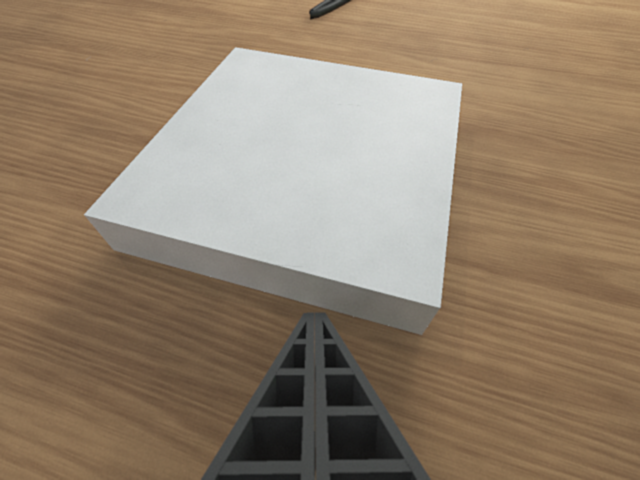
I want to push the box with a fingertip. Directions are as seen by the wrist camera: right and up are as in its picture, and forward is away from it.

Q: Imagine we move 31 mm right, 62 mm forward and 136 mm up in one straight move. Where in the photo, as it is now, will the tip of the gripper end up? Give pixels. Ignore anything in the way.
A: [377, 34]

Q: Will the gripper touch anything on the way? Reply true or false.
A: true
